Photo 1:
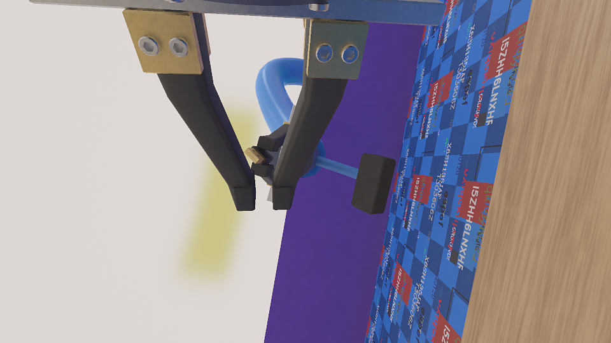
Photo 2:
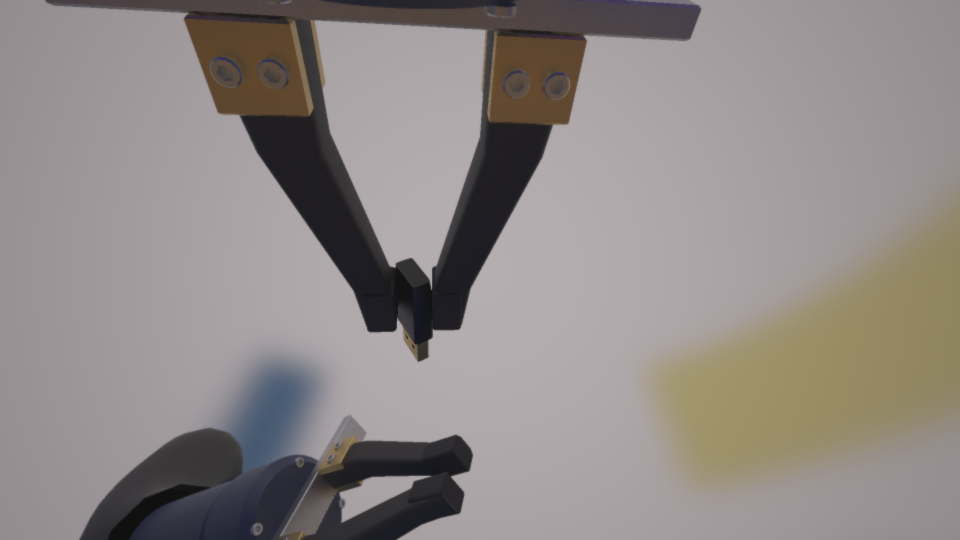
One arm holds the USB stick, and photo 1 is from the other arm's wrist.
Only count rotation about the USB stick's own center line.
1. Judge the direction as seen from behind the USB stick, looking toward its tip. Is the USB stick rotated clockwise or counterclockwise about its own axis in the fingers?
counterclockwise
